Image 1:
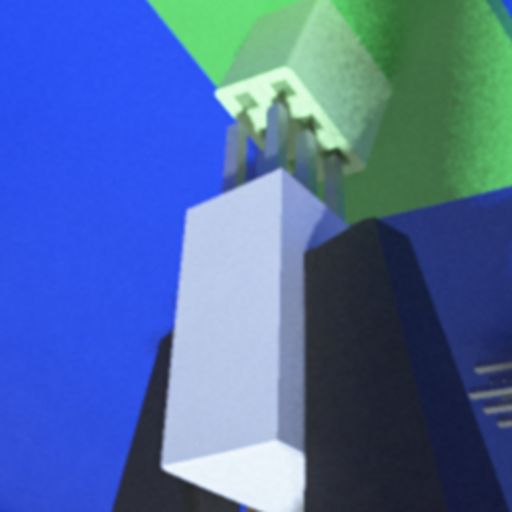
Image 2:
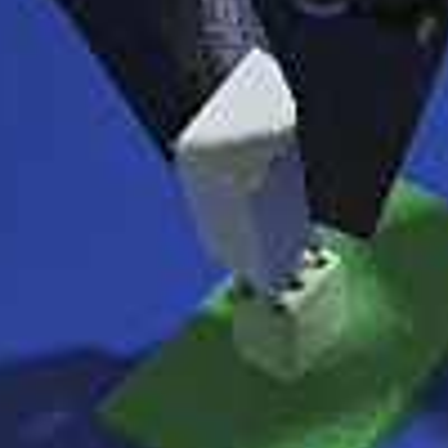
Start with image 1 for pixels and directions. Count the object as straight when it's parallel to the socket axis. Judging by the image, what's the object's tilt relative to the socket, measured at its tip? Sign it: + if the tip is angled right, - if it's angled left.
-17.3°

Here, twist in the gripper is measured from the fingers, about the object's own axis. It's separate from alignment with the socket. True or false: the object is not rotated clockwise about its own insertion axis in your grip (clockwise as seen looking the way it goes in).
False
